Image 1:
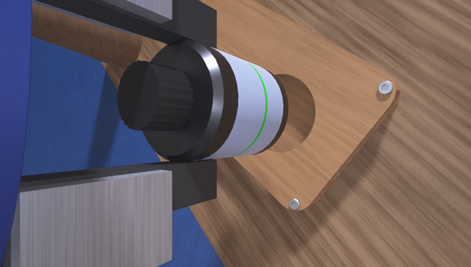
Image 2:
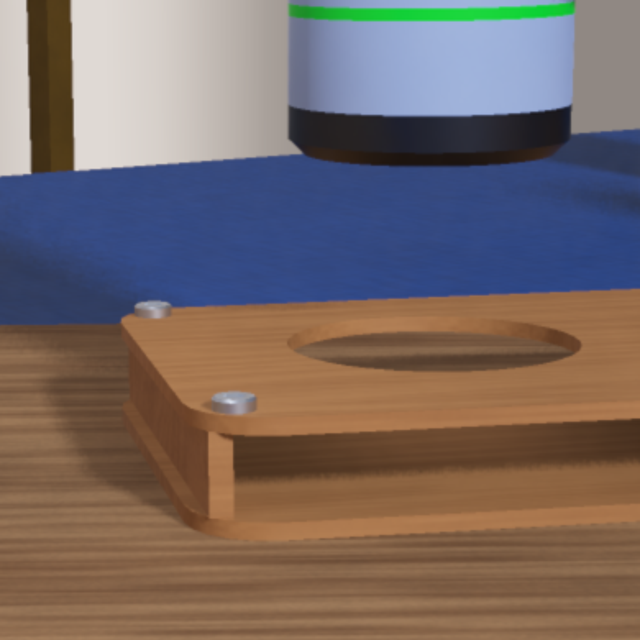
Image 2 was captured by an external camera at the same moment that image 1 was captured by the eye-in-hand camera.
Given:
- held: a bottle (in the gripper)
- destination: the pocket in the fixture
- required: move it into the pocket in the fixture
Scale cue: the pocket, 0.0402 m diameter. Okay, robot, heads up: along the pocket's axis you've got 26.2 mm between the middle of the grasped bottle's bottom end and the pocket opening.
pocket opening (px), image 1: (276,113)
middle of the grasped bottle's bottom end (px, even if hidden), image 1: (250,111)
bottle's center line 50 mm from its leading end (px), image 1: (156,98)
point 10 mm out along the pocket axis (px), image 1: (267,112)
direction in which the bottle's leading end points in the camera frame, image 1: [0.60, 0.01, 0.80]
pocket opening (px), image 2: (433,342)
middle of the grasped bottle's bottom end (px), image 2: (427,152)
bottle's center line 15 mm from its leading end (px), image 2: (429,40)
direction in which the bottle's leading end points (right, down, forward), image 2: [0.01, 0.98, 0.22]
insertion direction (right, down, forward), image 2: [0.02, 0.98, 0.21]
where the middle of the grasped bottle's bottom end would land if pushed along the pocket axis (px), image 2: (425,342)
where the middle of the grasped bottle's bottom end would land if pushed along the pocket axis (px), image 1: (278,114)
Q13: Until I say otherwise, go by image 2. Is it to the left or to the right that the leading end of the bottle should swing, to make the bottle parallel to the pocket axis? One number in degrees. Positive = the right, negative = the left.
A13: 0.2
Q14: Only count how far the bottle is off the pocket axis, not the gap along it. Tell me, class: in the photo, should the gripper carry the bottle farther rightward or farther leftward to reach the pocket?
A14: It should carry it farther rightward.
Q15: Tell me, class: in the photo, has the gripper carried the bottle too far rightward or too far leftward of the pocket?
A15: It has carried it too far leftward.
